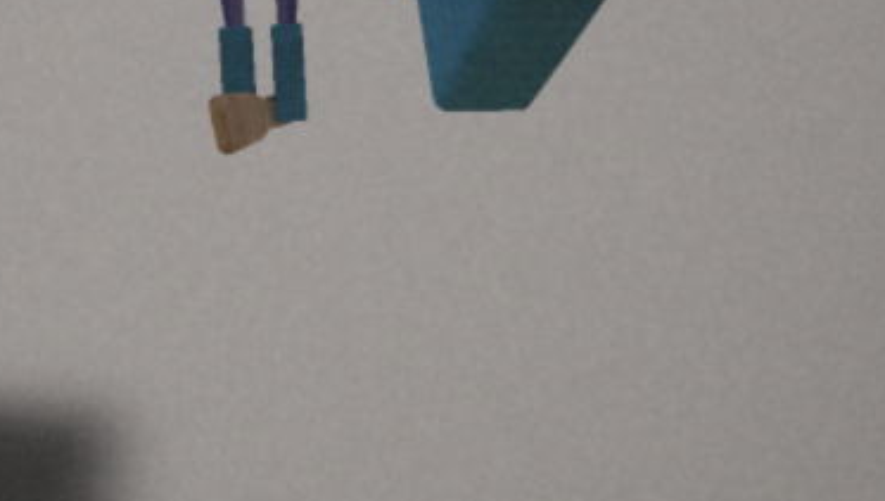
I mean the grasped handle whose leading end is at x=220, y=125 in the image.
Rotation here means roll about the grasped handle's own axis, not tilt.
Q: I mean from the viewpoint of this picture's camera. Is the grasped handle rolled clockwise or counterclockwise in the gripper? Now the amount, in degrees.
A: Counterclockwise, 11°
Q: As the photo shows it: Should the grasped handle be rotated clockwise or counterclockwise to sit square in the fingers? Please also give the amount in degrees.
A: Clockwise, 11°
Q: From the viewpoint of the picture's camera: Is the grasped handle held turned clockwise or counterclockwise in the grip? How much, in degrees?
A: Counterclockwise, 11°
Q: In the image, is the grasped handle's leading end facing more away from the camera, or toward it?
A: Toward
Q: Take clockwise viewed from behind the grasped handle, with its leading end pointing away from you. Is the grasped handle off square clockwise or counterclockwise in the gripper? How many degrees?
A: Clockwise, 11°
